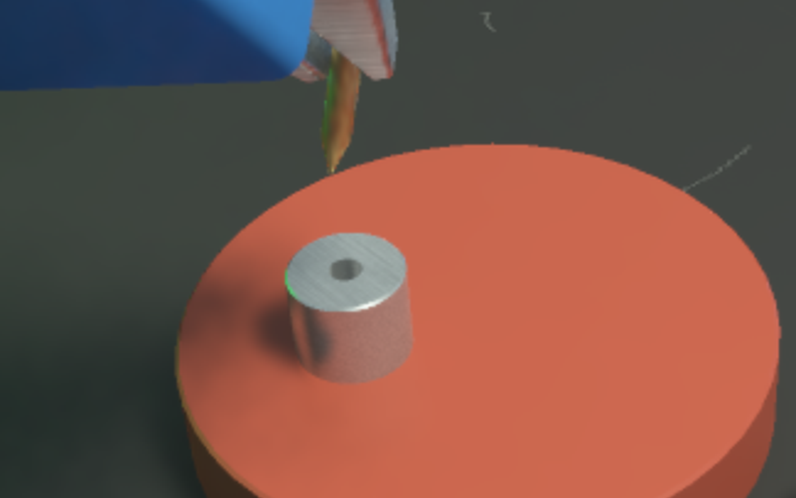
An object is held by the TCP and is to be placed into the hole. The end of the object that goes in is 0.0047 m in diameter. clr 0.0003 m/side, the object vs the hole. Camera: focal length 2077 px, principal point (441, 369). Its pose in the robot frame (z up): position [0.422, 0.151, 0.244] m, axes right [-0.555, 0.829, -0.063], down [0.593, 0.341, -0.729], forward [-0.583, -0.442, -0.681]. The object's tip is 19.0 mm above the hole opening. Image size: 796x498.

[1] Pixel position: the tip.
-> (330, 171)

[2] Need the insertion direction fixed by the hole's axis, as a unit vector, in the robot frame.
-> [0.00, 0.00, -1.00]

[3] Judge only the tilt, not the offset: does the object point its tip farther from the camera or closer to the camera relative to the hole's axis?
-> farther

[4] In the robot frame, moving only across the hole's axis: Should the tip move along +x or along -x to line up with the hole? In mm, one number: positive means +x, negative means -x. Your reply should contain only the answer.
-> 0.2

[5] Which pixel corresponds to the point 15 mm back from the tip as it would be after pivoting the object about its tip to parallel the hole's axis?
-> (320, 90)

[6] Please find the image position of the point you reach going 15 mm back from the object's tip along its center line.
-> (341, 94)

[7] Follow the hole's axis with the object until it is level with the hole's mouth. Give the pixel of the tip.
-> (342, 267)

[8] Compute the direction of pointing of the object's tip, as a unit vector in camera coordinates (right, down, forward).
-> [-0.15, 0.69, 0.71]

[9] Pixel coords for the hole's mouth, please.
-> (345, 269)

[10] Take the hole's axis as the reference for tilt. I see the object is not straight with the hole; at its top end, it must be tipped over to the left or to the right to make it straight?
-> It must be tipped to the left.

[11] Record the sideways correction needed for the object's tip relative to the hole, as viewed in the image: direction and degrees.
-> Right, 11.6°

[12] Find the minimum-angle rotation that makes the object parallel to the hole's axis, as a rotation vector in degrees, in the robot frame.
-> [11, 4, 0]
